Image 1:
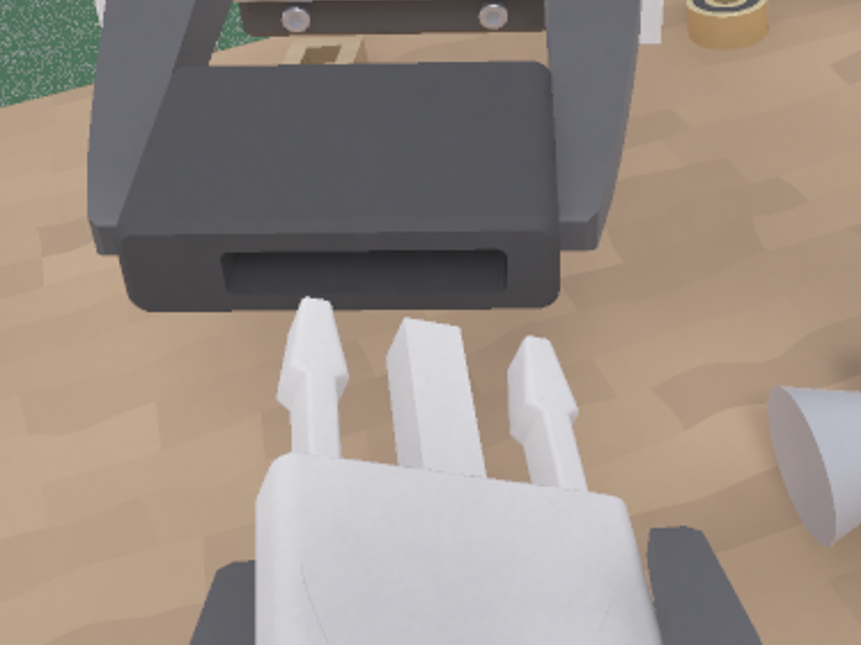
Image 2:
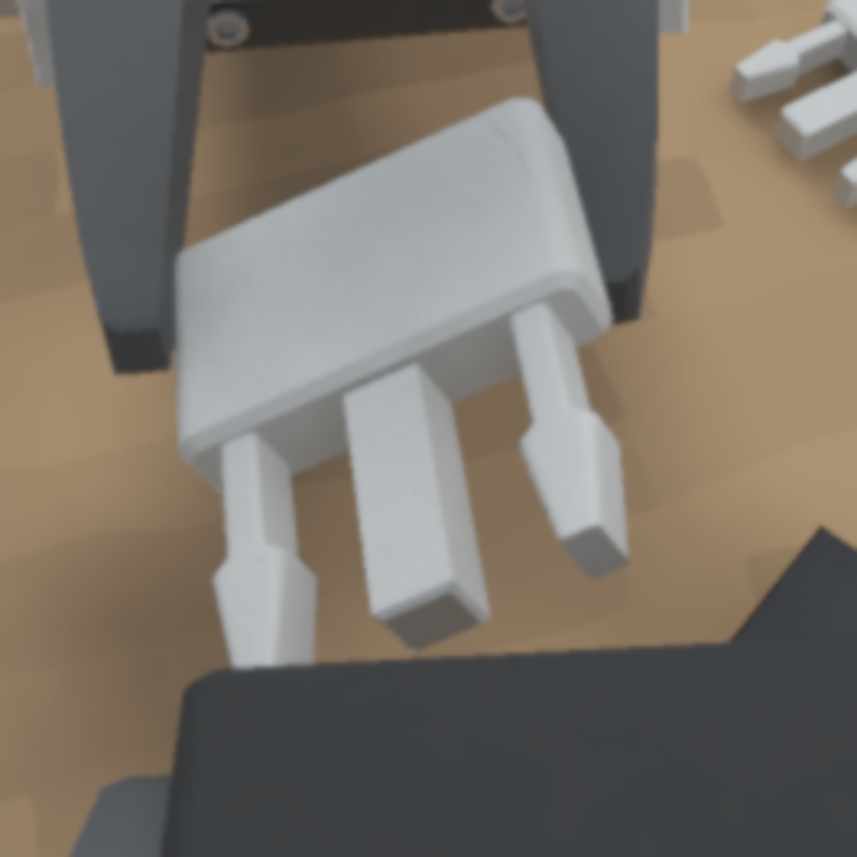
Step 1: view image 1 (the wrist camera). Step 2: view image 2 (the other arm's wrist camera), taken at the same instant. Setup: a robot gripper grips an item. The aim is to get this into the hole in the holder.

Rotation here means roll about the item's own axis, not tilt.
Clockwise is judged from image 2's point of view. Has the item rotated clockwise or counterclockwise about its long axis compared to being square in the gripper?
Counterclockwise
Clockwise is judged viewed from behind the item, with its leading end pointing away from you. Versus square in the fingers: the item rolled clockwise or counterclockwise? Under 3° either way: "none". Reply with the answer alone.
Clockwise
